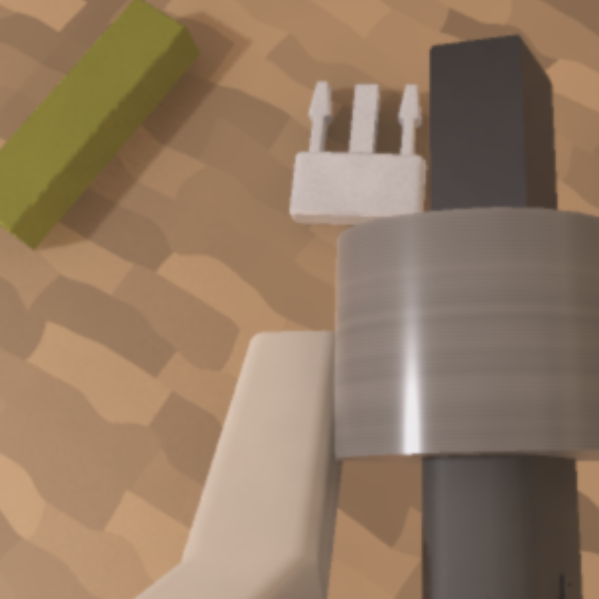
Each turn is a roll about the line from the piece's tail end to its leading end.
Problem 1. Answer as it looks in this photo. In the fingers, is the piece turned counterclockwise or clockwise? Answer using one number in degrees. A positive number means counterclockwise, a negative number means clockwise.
15
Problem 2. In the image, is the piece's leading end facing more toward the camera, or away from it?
away
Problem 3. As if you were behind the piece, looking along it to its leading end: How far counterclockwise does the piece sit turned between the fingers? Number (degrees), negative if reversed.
15
